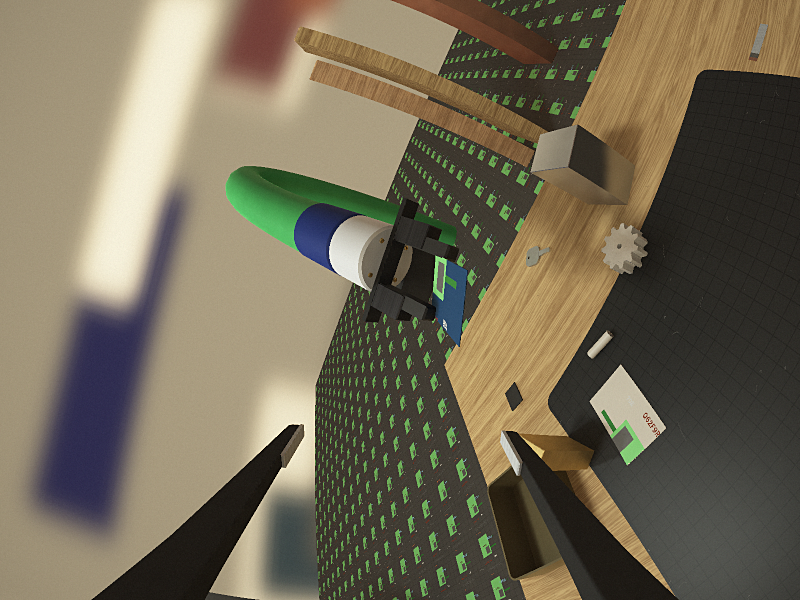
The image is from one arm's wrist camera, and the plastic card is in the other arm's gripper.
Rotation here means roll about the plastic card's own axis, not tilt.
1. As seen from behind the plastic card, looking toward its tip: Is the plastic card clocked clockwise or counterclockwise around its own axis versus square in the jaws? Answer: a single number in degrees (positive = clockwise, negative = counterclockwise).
16

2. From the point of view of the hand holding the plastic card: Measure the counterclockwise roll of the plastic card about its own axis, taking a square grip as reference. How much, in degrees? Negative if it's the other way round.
-16

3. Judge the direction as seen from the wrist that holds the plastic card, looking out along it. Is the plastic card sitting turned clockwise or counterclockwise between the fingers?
Clockwise
